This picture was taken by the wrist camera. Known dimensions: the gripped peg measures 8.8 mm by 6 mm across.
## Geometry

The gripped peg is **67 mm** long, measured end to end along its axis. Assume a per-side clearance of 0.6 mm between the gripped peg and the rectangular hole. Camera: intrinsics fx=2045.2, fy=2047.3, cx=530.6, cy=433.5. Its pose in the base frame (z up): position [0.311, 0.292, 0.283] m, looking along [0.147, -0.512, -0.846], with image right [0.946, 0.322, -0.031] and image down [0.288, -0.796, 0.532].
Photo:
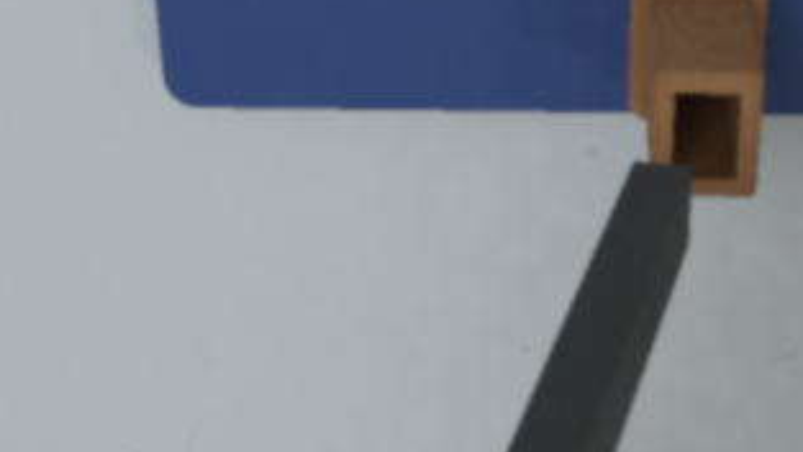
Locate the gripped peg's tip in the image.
[662, 201]
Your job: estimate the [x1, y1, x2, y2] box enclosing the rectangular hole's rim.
[670, 92, 742, 179]
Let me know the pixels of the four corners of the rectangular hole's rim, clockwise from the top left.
[673, 92], [742, 93], [736, 179], [670, 178]
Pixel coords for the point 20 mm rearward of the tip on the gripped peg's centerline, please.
[625, 293]
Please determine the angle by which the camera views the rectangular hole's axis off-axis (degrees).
24.1°
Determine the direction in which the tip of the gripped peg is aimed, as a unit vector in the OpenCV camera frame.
[0.22, -0.52, 0.83]
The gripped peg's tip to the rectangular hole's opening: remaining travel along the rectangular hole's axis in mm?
16.0 mm
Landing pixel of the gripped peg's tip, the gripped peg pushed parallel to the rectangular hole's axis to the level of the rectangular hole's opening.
[658, 136]
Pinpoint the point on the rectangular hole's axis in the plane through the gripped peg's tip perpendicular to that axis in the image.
[712, 201]
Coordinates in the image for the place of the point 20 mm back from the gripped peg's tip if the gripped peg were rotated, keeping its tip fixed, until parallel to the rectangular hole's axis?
[667, 296]
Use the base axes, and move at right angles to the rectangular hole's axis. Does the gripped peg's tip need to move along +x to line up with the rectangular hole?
yes
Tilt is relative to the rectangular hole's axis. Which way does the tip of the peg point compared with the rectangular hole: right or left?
Right
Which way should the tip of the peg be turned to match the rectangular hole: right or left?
Left
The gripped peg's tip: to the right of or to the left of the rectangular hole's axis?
left
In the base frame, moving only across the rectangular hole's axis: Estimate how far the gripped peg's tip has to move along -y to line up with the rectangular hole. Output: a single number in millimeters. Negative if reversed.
-1.7
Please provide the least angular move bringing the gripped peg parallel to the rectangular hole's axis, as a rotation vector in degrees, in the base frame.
[-4, 10, 0]
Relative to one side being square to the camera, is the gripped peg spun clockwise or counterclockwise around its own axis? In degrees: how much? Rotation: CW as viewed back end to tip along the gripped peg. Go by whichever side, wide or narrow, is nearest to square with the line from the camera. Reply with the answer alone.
counterclockwise, 17.5°
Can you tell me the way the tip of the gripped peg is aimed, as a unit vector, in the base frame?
[0.18, 0.06, -0.98]
